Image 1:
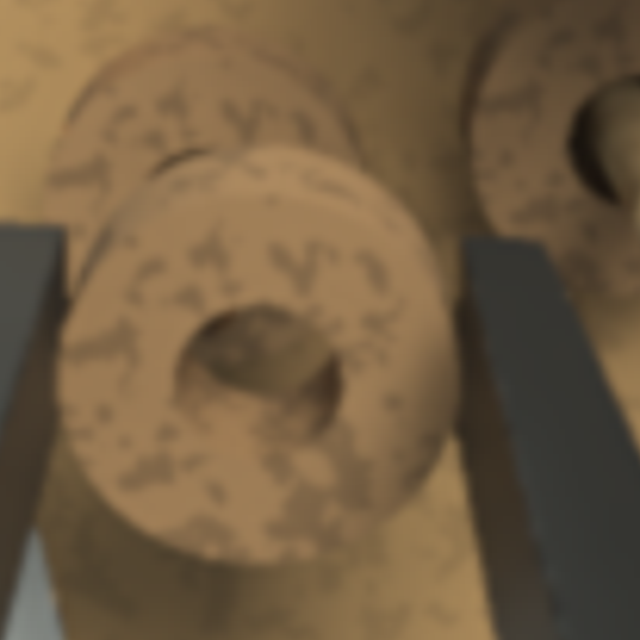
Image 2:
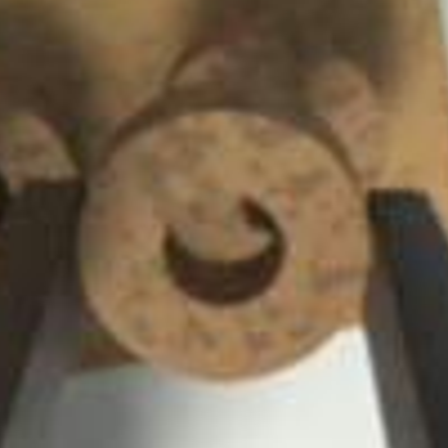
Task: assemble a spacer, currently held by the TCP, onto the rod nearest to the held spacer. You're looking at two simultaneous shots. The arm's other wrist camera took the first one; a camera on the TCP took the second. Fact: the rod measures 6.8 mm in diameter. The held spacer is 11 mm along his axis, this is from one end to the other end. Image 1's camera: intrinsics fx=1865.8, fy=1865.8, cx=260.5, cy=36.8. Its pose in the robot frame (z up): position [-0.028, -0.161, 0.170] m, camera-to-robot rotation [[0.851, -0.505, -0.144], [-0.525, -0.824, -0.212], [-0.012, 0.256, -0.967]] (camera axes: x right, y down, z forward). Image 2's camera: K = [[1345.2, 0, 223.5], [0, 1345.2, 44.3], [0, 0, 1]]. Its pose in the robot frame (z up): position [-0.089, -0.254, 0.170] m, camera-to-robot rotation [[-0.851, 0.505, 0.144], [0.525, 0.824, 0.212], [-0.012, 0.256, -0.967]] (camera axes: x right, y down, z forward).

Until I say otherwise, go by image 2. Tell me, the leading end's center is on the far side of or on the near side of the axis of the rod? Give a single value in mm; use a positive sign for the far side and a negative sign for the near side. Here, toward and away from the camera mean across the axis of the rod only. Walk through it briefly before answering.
Image 2: leading end at (225, 207), rod at (272, 210)
Image 1: leading end at (260, 321), rod at (194, 304)
Let g be the gap along the axis, d the offset away from image 2's camera, and s the offset to the right in image 2
s ≈ -5.1 mm
In image 2 it looks -0.6 mm out along the axis: 0.37 g + 0.93 d + 0.04 s = -0.6
In image 1 it looks 0.7 mm out along the axis: 0.39 g - 0.91 d + 0.13 s = 0.7
Solving: g = 1.3 mm, d = -0.9 mm
Final answer: -0.9

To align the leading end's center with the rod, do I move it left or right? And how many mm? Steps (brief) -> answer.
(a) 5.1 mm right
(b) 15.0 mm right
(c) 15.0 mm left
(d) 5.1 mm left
Leading end at (225, 207), rod at (272, 210)
Gap along the axis ≈ 1.3 mm
Pushed straight on, it lands at (225, 203)
Its miss has a component of 47.6 px left
Scale that way ≈ 9.32 px/mm
Offset = 47.6 / 9.32 = 5.1 mm
Final answer: a

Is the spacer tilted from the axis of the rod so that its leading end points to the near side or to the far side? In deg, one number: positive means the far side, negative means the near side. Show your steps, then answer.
If it were straight, the spacer would be seen about 22° from end-on
It's seen about 22° from end-on
Its rear end leans 22 - 22 = 0°
Final answer: 0

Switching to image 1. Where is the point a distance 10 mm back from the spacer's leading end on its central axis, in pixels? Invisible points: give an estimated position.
(258, 377)

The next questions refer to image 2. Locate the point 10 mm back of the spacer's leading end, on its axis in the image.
(223, 245)

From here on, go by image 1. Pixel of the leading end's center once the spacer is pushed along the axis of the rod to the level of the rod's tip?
(260, 314)
